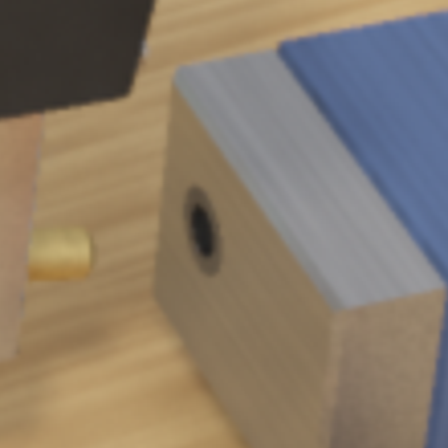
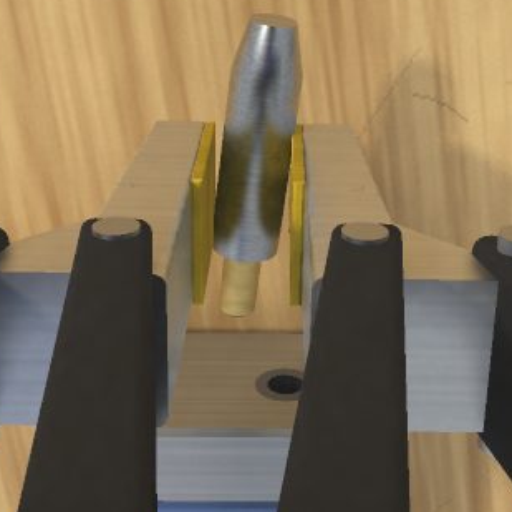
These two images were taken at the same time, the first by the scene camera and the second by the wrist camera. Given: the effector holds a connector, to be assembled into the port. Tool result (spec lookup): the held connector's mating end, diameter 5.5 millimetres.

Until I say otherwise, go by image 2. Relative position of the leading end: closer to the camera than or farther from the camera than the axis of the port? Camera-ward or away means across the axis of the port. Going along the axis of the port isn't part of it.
closer
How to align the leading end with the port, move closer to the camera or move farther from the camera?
farther
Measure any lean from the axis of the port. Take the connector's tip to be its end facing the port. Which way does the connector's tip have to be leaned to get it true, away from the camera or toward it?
Toward
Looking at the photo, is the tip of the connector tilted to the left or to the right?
To the left.
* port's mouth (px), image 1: (203, 231)
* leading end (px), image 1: (89, 252)
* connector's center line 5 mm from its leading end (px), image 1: (42, 254)
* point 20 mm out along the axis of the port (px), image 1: (26, 267)
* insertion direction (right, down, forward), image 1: [0.88, -0.18, 0.44]
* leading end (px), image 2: (235, 310)
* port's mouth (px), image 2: (285, 384)
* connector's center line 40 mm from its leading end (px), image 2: (269, 53)
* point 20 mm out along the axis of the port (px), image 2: (287, 270)
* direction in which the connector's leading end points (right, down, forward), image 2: [-0.13, 0.91, 0.39]
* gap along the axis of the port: 17 mm
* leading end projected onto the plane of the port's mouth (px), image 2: (236, 408)
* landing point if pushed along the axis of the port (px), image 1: (237, 221)
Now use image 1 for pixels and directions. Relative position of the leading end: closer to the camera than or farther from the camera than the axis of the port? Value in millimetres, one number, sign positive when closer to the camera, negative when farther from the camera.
10
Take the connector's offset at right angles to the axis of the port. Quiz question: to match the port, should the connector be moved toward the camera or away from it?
Away from it
